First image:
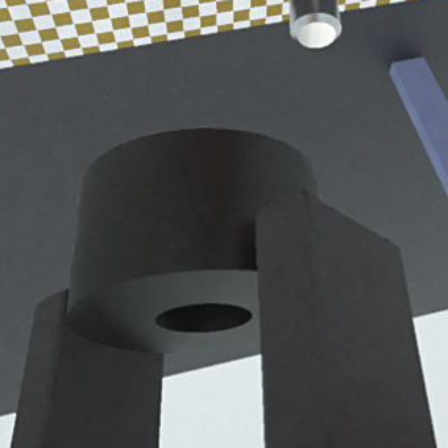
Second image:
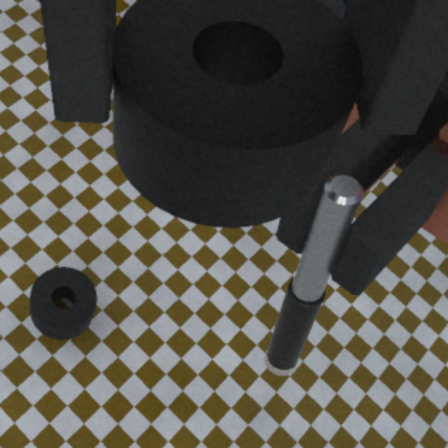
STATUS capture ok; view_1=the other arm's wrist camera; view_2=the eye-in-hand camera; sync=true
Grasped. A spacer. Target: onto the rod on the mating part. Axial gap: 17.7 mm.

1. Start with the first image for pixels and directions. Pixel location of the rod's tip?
(316, 35)
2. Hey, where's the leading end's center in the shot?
(200, 191)
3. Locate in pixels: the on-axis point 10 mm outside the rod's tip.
(320, 84)
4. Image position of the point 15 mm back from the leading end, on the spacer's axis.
(202, 275)
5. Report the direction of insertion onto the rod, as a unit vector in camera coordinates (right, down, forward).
[0.01, -0.81, 0.59]
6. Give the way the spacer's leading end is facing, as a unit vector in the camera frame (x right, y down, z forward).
[-0.06, -0.80, 0.59]
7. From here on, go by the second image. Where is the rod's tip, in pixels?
(345, 186)
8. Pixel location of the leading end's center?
(219, 138)
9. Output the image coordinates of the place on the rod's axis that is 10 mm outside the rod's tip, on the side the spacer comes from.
(356, 155)
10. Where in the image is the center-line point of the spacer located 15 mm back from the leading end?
(231, 81)
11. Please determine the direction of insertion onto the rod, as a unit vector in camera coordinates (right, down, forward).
[0.01, 0.57, 0.82]
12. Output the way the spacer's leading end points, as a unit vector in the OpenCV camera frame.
[-0.04, 0.54, 0.84]
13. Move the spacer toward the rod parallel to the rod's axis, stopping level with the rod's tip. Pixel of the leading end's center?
(213, 195)
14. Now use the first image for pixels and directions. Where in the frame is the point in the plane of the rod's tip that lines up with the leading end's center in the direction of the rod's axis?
(204, 107)
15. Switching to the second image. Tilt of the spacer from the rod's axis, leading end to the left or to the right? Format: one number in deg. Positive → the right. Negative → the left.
-4
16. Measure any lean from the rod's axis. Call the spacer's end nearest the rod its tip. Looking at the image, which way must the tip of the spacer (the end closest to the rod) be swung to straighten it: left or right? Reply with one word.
right
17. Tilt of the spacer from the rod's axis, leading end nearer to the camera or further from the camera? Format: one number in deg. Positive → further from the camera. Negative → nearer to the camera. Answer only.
1
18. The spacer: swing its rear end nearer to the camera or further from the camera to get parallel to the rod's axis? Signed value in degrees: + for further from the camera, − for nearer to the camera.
1
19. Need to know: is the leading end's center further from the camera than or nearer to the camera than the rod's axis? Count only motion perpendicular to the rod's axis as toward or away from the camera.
nearer
